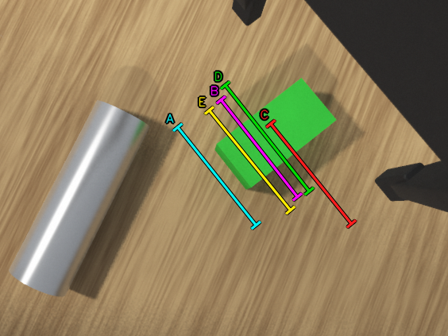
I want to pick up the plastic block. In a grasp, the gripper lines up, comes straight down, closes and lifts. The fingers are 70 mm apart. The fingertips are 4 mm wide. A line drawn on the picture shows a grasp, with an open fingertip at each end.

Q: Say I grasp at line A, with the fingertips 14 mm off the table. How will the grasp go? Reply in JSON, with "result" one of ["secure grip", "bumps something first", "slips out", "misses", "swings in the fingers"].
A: {"result": "misses"}
